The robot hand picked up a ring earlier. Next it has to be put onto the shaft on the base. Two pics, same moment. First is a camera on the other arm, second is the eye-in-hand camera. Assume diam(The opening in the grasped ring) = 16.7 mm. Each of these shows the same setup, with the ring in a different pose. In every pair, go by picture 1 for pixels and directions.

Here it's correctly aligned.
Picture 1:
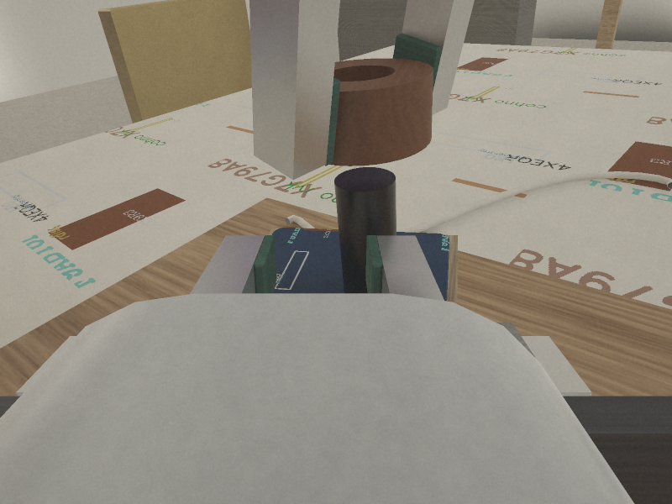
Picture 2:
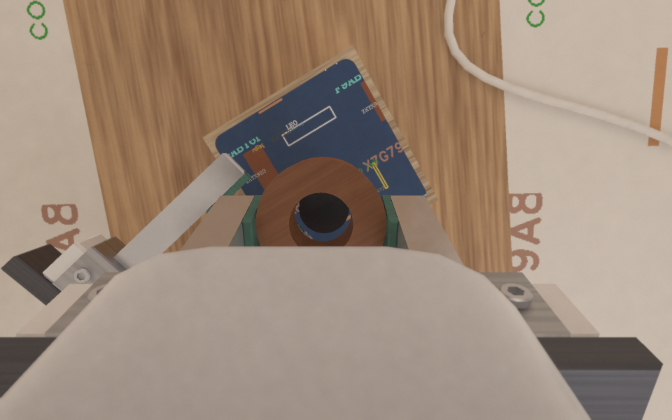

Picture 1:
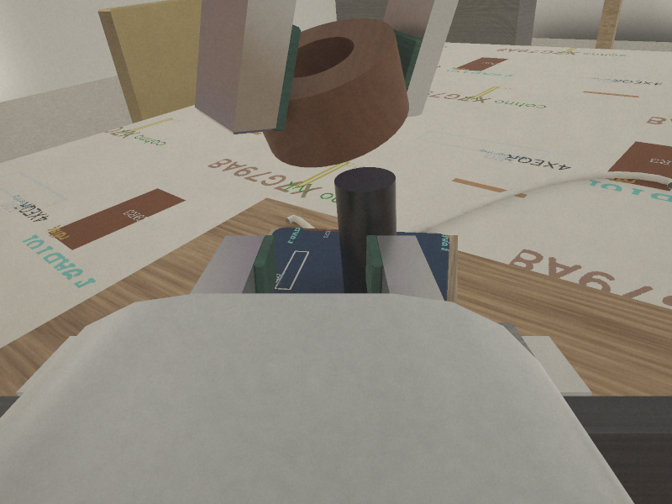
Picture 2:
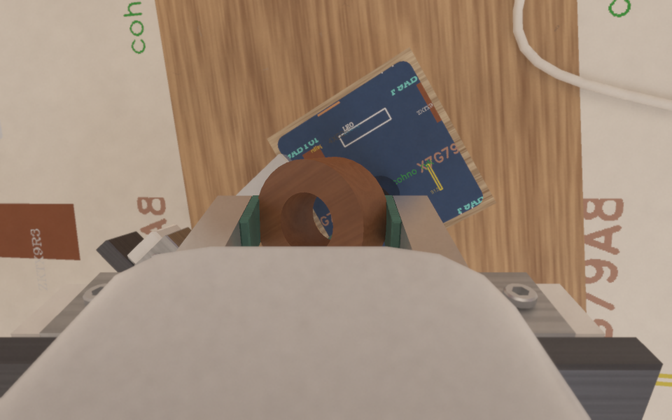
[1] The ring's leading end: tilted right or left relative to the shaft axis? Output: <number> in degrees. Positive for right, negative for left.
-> 11.9
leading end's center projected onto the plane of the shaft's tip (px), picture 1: (342, 188)
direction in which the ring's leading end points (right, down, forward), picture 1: [0.28, 0.67, 0.69]

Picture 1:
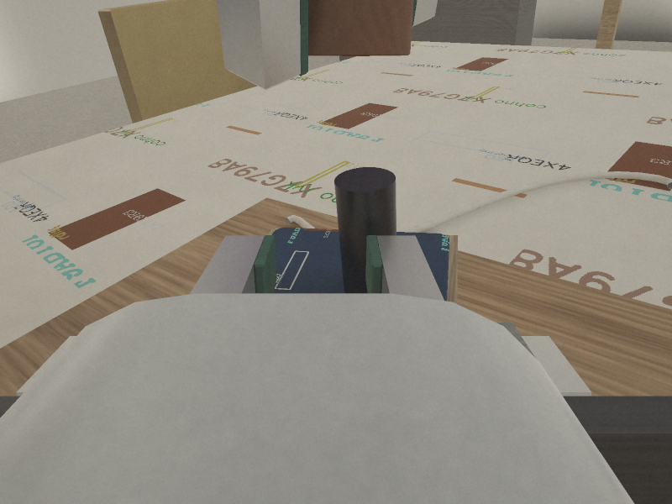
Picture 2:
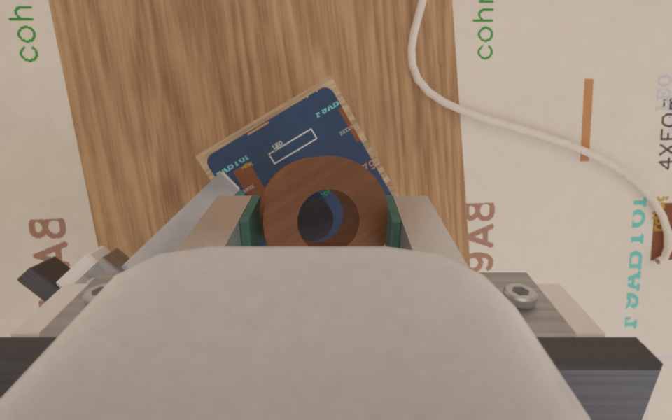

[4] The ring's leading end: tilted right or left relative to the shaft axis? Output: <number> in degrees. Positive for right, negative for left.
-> -4.8
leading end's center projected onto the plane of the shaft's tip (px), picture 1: (347, 173)
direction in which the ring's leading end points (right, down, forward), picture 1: [0.00, 0.92, 0.40]

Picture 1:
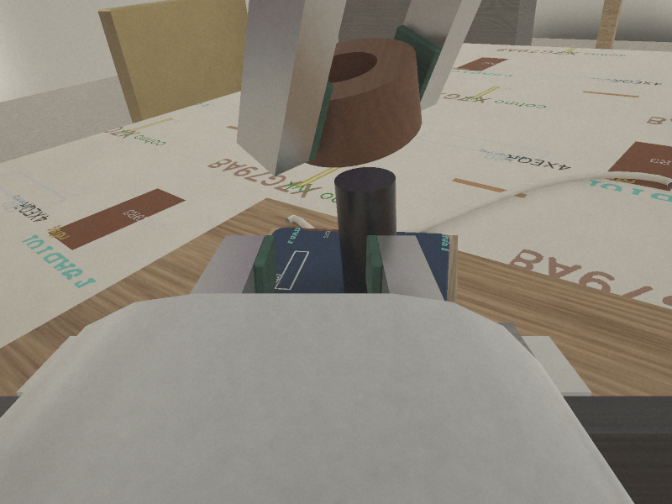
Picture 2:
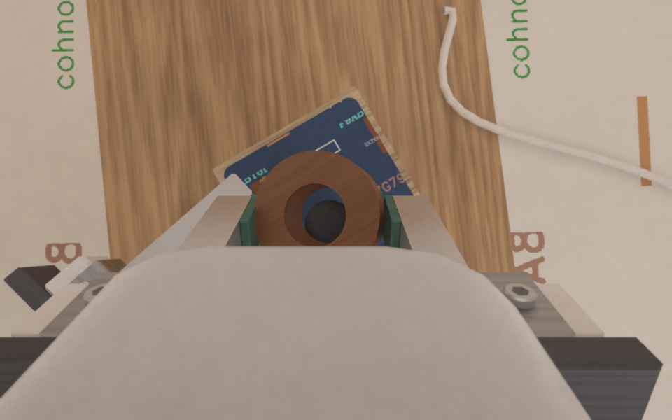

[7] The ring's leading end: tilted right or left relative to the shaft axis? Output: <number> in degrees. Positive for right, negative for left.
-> 7.0
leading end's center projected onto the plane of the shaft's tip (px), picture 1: (356, 176)
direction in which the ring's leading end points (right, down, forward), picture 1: [0.20, 0.73, 0.65]

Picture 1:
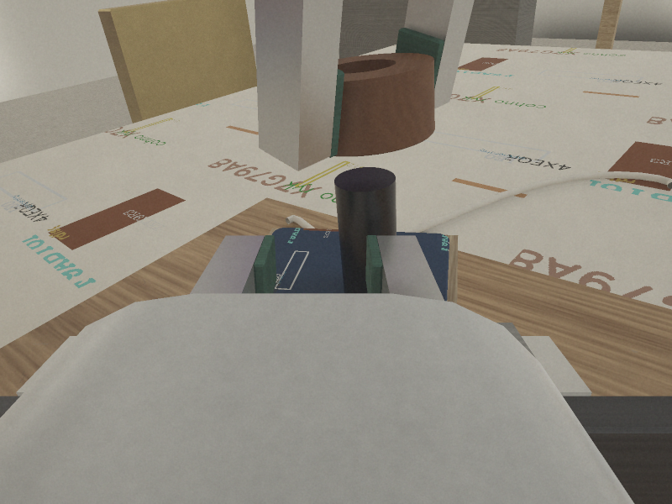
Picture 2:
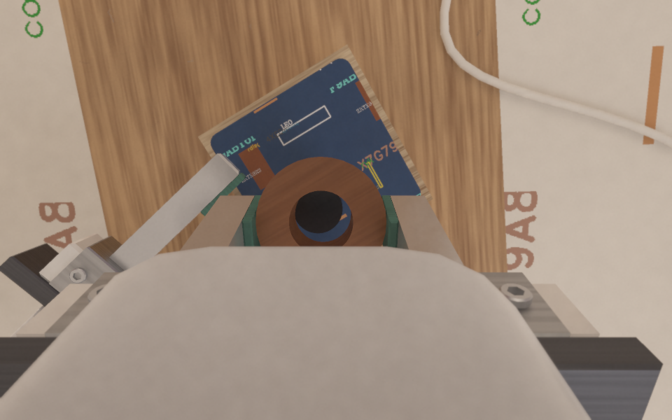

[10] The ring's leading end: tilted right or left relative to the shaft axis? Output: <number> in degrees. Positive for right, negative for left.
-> 2.2
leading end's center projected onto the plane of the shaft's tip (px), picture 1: (368, 175)
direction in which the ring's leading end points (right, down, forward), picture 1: [0.12, 0.86, 0.50]
